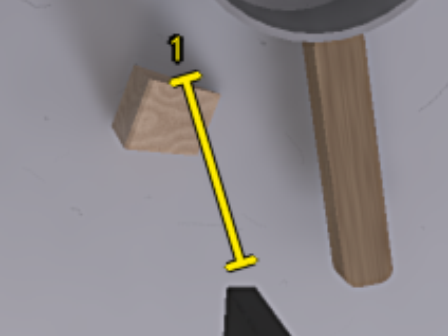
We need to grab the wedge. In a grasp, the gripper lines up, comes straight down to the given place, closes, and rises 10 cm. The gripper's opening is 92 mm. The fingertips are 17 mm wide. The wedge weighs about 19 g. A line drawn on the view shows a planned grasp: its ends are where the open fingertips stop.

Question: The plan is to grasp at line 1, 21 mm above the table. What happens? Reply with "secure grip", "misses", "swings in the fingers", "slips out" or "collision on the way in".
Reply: collision on the way in
